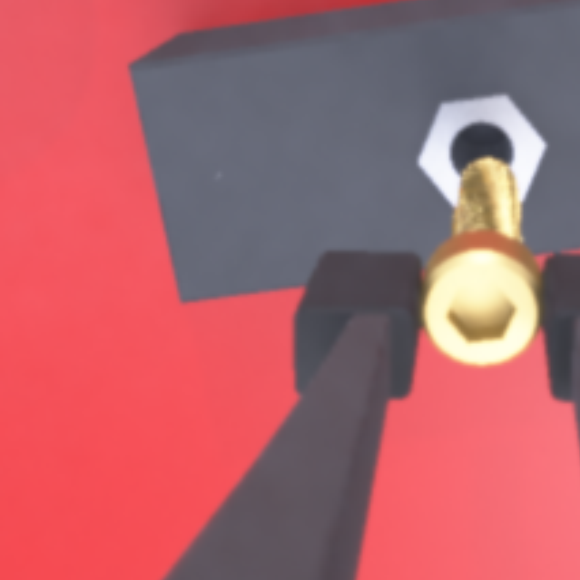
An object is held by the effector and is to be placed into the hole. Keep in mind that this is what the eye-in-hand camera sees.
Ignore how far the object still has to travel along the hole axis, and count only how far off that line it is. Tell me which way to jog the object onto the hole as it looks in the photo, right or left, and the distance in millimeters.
Left, 1.1 millimeters

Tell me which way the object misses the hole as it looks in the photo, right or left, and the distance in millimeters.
Right, 1.1 millimeters

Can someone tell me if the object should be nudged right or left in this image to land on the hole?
It should be nudged left.

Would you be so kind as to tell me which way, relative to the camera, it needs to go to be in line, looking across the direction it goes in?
Toward the camera

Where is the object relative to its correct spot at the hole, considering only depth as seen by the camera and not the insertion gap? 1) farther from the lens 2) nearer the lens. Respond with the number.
1

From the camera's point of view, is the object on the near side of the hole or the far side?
The far side.

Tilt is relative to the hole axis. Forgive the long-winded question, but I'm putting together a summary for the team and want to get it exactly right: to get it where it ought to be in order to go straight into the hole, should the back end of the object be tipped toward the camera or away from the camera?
Toward

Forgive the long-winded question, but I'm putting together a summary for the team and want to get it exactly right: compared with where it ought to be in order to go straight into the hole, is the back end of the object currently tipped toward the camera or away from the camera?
Away

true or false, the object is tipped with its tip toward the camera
true
